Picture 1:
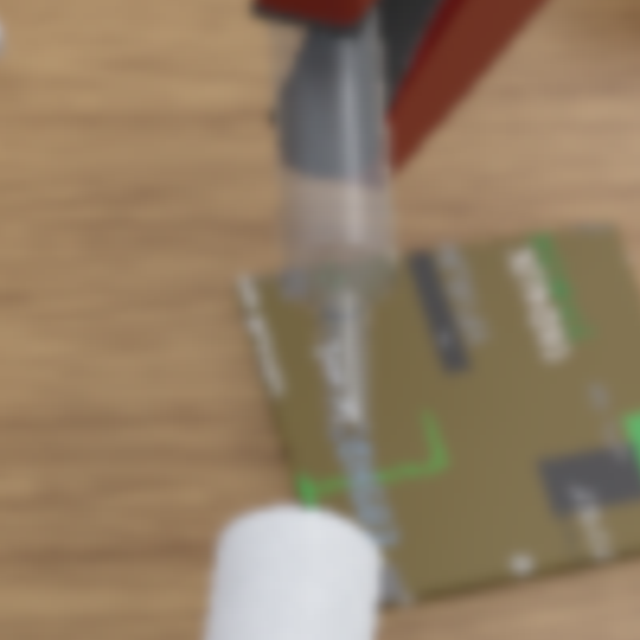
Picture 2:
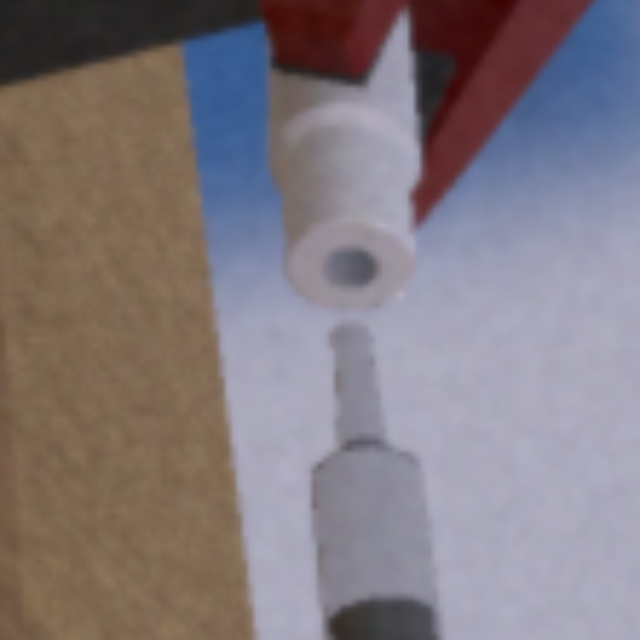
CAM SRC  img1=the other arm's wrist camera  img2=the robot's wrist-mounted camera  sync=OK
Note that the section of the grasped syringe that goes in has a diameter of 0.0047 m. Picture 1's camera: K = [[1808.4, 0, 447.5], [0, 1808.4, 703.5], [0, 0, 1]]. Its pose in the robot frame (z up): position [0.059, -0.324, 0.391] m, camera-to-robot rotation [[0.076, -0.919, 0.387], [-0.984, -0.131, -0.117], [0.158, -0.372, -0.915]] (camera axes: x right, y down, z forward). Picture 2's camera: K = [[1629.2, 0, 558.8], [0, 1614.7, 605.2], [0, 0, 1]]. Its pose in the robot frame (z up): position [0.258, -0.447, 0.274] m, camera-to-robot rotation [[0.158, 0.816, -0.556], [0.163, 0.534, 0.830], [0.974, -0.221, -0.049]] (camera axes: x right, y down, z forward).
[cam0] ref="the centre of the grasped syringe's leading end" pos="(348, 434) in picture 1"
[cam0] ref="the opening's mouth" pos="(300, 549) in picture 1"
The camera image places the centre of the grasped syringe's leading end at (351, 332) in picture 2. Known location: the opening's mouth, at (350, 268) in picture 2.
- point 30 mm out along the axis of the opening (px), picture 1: (333, 270)
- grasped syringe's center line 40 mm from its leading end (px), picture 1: (327, 82)
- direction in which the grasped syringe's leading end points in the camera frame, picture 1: [0.07, 0.91, -0.40]
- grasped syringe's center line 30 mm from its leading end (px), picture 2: (379, 599)
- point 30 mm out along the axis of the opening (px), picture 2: (362, 491)
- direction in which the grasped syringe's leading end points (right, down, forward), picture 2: [-0.14, -0.89, 0.43]
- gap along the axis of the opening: 12.1 mm
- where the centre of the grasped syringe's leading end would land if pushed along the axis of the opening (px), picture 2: (346, 247)
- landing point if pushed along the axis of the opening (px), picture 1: (335, 552)
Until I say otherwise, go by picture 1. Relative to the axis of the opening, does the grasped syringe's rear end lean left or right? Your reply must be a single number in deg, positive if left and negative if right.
+8
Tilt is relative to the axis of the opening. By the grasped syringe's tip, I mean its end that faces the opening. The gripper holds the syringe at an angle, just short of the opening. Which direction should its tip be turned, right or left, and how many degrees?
Left, 8 degrees
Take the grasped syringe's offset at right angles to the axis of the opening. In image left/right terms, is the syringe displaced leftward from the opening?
No
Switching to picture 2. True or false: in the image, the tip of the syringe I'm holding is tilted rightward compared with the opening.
False
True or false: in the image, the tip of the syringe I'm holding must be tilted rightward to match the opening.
True
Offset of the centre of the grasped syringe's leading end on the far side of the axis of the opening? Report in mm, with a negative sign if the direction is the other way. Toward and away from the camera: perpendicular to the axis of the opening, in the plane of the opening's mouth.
-3.0
